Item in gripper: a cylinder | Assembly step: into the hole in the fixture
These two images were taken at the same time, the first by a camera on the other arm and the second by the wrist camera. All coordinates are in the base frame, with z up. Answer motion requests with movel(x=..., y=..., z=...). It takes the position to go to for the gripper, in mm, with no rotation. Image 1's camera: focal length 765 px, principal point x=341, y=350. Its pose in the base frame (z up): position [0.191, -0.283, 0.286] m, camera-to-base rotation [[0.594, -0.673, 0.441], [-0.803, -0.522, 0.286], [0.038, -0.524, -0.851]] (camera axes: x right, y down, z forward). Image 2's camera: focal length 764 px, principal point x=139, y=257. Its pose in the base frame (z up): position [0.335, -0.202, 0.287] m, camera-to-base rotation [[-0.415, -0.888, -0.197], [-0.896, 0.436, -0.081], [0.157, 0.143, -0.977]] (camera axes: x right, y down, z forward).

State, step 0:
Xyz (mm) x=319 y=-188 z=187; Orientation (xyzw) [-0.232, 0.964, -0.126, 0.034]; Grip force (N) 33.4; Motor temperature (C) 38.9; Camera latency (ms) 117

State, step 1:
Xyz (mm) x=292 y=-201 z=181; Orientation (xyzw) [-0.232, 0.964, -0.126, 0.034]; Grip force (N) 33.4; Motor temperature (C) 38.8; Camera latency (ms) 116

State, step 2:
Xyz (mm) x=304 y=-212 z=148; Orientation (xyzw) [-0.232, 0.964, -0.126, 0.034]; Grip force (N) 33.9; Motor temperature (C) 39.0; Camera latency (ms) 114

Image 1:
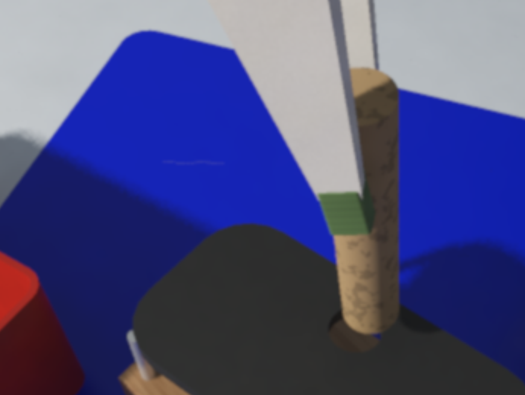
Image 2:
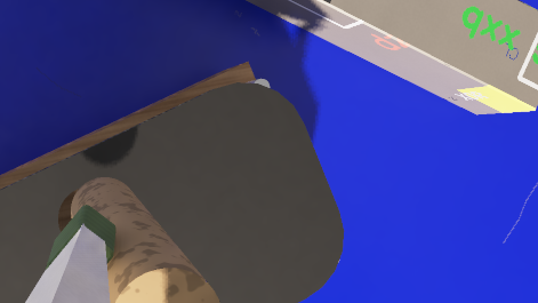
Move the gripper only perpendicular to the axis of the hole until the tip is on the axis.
movel(x=302, y=-208, z=148)

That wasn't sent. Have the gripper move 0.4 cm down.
movel(x=304, y=-212, z=144)

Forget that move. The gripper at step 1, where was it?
x=292 y=-201 z=181
